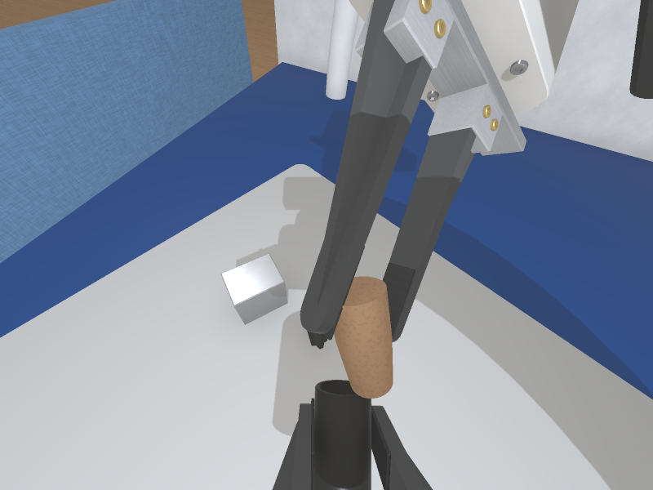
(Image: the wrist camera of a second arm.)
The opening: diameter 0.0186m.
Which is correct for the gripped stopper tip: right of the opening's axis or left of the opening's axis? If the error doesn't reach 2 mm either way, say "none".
right
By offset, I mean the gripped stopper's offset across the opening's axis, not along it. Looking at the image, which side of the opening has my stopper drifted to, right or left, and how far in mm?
Right, 10.0 mm
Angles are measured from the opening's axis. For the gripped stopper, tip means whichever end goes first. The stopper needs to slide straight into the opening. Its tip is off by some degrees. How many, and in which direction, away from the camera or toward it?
31.5 degrees, away from the camera.
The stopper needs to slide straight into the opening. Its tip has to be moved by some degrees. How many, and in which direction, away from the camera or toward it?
31.5 degrees, toward the camera.
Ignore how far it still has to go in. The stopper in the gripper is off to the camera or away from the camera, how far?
To the camera, 9.1 mm.
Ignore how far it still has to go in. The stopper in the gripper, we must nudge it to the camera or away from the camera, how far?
Away from the camera, 9.1 mm.
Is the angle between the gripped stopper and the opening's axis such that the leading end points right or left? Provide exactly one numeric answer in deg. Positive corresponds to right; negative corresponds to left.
+10.0
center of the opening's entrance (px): (343,386)
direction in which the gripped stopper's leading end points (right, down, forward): [0.19, 0.95, 0.26]
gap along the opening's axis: 5.2 mm
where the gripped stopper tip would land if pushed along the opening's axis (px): (371,397)
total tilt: 32.9 degrees
